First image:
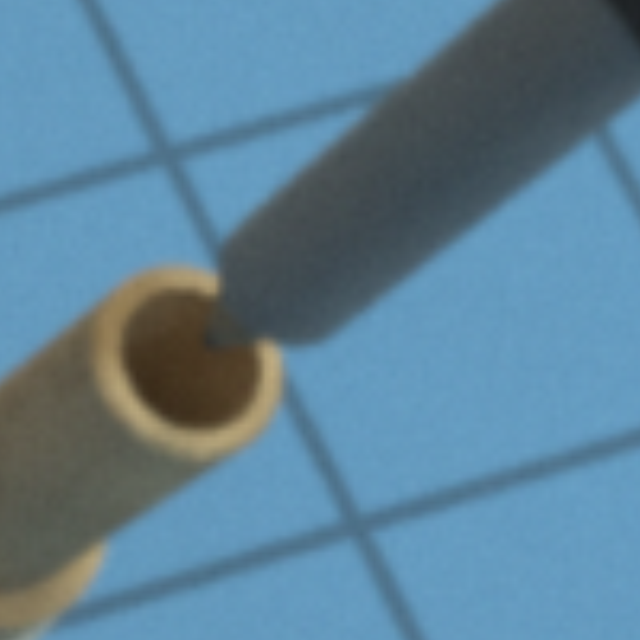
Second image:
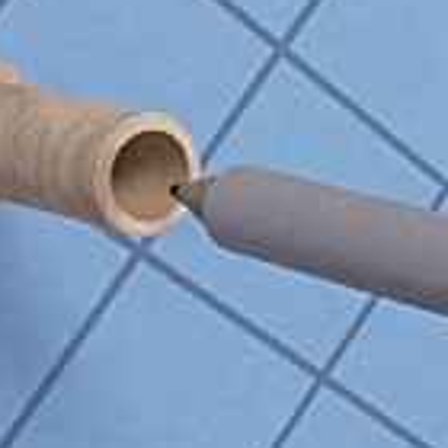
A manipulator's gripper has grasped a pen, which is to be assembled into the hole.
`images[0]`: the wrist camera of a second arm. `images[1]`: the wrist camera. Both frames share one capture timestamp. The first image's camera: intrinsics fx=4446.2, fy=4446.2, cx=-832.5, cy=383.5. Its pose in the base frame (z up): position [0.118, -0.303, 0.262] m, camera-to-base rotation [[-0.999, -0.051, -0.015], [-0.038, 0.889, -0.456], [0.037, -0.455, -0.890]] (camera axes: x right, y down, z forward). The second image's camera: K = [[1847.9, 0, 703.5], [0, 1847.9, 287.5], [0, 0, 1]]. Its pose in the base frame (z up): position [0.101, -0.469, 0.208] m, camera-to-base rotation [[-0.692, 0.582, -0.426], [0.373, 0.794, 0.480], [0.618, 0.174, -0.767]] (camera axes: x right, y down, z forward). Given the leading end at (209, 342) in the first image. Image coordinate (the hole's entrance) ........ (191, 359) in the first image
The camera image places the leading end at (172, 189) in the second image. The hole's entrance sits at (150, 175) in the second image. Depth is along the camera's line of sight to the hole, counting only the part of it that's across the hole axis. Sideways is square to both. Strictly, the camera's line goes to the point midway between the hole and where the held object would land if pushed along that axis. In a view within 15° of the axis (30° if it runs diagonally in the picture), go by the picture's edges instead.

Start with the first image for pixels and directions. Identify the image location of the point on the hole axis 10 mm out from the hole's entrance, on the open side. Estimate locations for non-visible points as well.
(272, 300)

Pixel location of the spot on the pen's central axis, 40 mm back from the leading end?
(561, 53)

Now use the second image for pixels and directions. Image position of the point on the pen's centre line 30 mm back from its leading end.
(397, 251)

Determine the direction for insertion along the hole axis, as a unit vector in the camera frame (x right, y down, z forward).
[-0.78, -0.18, 0.60]

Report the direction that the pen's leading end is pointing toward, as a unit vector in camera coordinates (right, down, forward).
[-0.76, -0.19, 0.62]

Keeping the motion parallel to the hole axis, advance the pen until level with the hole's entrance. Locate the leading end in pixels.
(147, 183)

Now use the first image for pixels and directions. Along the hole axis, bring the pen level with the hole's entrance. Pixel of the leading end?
(179, 363)

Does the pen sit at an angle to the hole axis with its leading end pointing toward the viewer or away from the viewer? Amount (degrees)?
away, 1 deg

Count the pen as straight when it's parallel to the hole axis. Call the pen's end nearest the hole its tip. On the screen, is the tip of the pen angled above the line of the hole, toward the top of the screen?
No

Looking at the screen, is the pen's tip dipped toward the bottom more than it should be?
Yes

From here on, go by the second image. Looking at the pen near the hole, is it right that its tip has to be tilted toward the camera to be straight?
Yes

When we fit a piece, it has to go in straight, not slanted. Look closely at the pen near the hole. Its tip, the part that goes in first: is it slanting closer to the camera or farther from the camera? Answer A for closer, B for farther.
B
